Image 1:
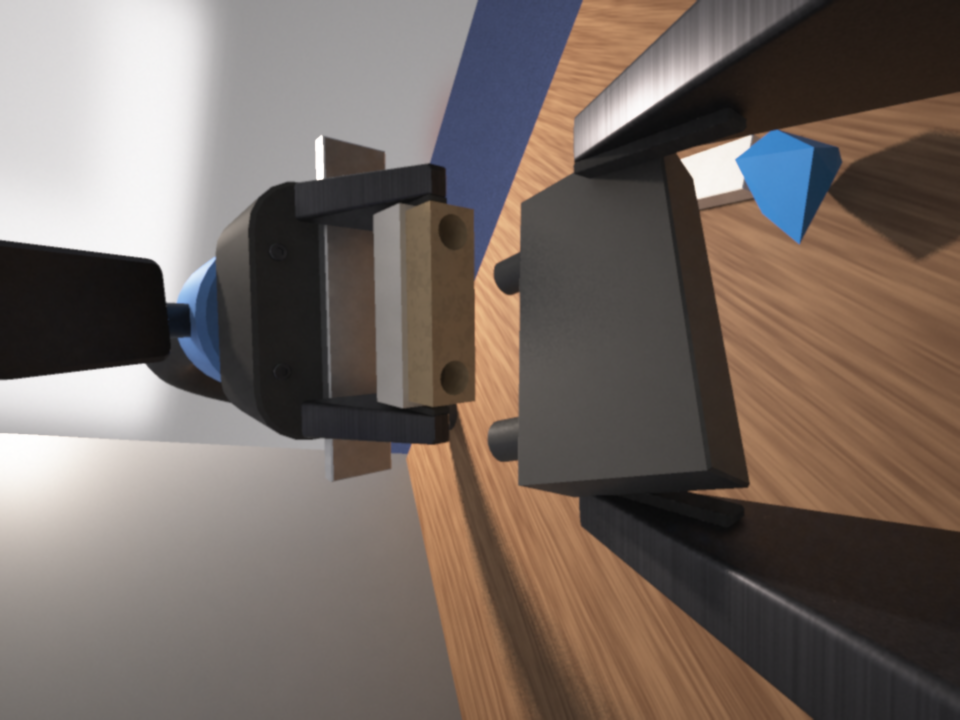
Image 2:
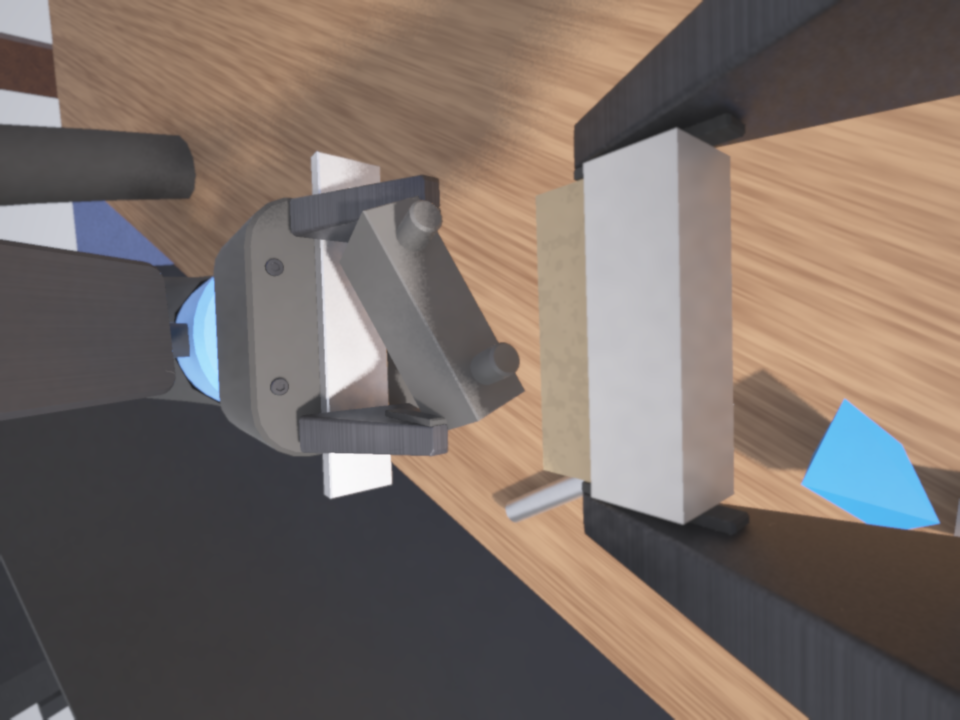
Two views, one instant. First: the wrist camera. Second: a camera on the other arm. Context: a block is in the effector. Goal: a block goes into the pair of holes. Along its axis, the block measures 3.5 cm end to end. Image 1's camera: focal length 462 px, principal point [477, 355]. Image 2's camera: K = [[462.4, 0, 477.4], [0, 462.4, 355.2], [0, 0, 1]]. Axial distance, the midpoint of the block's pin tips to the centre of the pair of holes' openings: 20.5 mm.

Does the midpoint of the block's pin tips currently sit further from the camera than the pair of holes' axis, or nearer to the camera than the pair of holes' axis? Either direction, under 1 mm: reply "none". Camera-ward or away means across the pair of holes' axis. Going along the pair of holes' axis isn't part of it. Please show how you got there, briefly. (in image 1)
Image 1: leading end at [501, 354], pair of holes at [454, 305]
Image 2: leading end at [466, 286], pair of holes at [563, 333]
Let g be the gap along the axis, d the offset away from image 1's camera, and s the offset downward in image 1
s ≈ 9.9 mm
In image 1 it looks 7.9 mm out along the axis: 0.58 g + 0.81 d - 0.07 s = 7.9
In image 2 it looks 18.4 mm out along the axis: 0.77 g - 0.64 d = 18.4
Solving: g = 20.5 mm, d = -4.1 mm
So: nearer
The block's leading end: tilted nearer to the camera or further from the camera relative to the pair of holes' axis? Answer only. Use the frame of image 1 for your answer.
nearer
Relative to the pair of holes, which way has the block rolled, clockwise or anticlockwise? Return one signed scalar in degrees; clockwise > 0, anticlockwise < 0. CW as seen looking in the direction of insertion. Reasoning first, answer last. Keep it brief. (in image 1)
Across its leading end, its midline runs from [498, 461] to [503, 265]
Matched to the pair of holes, that would run from [523, 461] to [479, 254]
So it's rolled about 20° clockwise
So: 20
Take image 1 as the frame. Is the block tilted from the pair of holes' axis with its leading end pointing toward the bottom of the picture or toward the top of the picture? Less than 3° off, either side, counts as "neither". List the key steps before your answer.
Leading end at [501, 354]
30 mm back along its center line: [661, 302]
If it were straight, that would be at [649, 363]
The difference has a component of 60.0 px toward the top of the picture
At about 7.29 px/mm, that's 60.0 / 7.29 = 8.2 mm
Its tail end leans asin(8.2 / 30) = 16° that way, so its leading end points toward the bottom of the picture
So: down
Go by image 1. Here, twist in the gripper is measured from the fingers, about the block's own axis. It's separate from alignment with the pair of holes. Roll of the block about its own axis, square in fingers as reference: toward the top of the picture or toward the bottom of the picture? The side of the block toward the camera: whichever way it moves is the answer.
up
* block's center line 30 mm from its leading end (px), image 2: [415, 331]
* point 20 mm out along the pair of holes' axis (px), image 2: [486, 336]
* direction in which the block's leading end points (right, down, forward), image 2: [0.45, -0.26, -0.86]
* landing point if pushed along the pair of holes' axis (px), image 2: [545, 273]
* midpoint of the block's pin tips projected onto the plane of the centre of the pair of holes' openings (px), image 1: [439, 351]
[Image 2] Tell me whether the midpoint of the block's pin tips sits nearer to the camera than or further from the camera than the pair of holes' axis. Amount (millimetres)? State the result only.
nearer, 3.3 mm
